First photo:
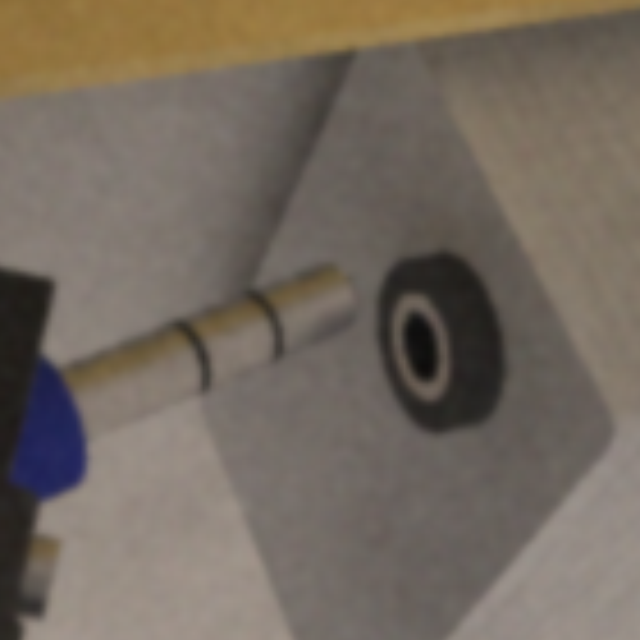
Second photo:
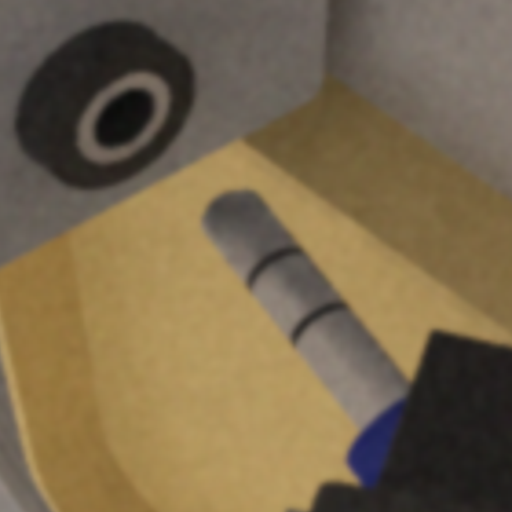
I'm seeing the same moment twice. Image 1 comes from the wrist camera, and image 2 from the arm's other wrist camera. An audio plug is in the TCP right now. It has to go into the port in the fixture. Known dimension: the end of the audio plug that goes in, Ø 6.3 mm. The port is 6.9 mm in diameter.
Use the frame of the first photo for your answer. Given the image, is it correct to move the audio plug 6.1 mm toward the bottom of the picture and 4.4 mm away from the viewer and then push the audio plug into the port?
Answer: Not yet. Swing the audio plug's tail end 10 degrees toward the top of the picture and 9 degrees away from the viewer, pivoting on its tip. Then make that move, and guide it straight in.
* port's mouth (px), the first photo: (420, 346)
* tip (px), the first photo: (341, 292)
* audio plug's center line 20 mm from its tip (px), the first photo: (152, 371)
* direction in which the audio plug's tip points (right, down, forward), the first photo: [0.74, -0.30, 0.61]
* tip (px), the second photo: (226, 206)
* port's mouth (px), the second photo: (124, 118)
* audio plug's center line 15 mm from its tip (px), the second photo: (312, 314)
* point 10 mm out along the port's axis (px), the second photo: (203, 178)
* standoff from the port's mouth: 9.2 mm
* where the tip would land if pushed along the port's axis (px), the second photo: (157, 154)
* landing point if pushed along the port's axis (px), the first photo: (430, 275)
